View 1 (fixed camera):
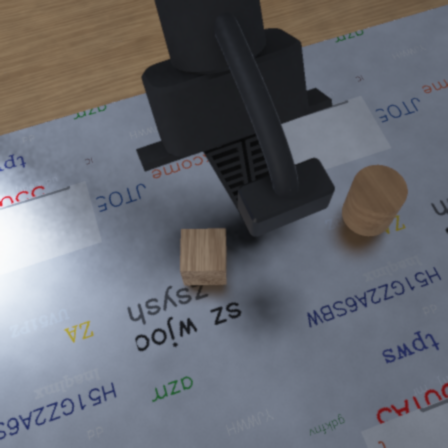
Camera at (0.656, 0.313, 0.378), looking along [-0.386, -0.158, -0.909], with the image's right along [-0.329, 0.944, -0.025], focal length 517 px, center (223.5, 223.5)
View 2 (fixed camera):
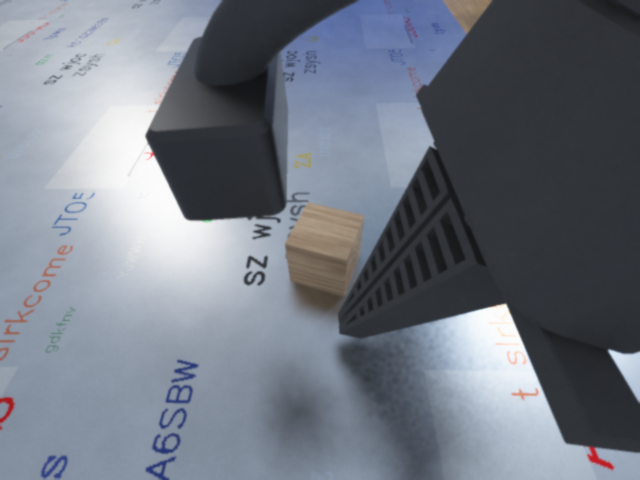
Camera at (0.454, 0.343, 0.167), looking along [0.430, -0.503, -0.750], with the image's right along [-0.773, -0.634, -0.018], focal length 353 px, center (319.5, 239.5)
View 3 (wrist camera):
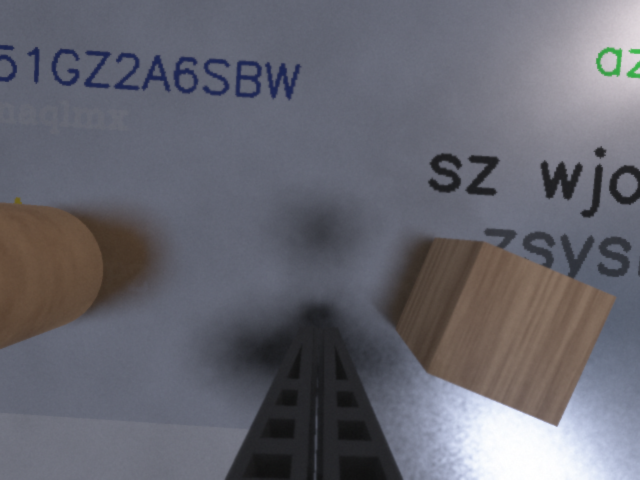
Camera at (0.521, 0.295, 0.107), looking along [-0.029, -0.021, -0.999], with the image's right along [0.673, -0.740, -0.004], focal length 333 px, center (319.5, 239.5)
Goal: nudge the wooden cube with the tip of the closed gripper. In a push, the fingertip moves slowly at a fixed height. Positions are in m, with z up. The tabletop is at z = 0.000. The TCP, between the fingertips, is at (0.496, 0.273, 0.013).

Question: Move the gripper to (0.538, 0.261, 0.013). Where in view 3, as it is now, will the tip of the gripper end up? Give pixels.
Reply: (452, 262)

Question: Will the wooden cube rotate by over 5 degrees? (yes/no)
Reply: yes

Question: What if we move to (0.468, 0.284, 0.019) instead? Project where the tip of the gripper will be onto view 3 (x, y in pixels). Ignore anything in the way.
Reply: (219, 397)

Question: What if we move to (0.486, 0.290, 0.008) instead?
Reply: (256, 322)

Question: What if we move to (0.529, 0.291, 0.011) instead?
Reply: (351, 215)
